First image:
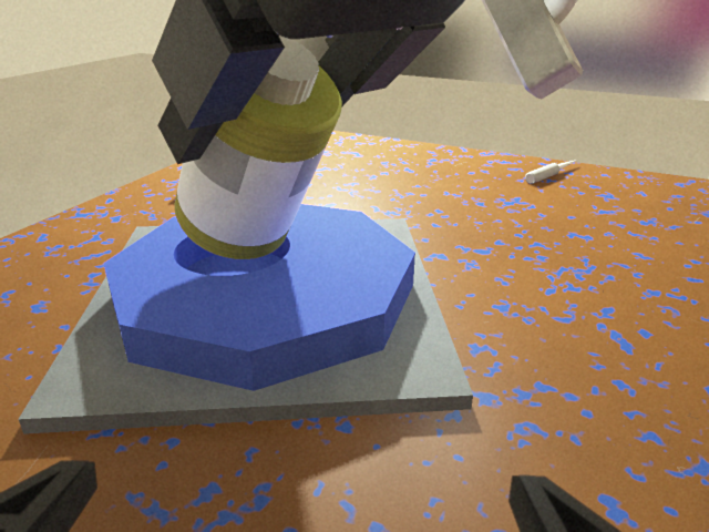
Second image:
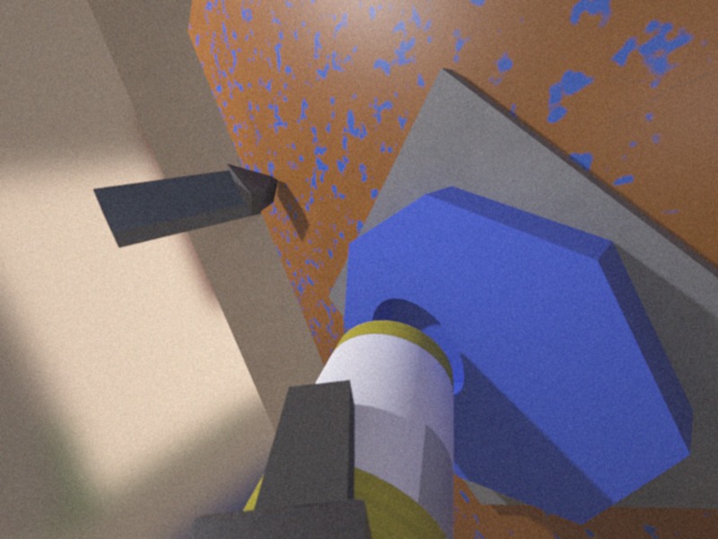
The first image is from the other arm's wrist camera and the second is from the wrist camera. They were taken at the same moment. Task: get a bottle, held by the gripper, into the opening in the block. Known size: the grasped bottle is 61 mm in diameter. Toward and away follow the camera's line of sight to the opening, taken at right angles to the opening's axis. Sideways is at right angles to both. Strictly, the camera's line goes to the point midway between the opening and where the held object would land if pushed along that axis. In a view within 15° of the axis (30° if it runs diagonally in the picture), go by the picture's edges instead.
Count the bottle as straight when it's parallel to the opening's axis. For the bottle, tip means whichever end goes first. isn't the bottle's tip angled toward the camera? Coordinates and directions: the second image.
no
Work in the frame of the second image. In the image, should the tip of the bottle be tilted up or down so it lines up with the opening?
down
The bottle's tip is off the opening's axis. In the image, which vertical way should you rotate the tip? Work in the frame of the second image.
Down
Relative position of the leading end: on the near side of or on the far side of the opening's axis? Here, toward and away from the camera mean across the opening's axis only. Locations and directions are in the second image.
Near side
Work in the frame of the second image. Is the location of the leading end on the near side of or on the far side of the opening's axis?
Near side
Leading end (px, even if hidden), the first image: [233, 215]
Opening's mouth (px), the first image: [232, 247]
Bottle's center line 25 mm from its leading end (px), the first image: [243, 183]
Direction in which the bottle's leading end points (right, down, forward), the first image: [-0.36, 0.58, 0.73]
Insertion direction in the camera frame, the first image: [0.00, 0.88, 0.48]
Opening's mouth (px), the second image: [412, 350]
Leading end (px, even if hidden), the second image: [391, 368]
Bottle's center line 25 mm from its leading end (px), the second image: [381, 407]
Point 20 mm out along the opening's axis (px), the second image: [388, 369]
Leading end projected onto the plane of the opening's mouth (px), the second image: [414, 349]
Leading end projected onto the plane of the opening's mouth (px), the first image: [236, 248]
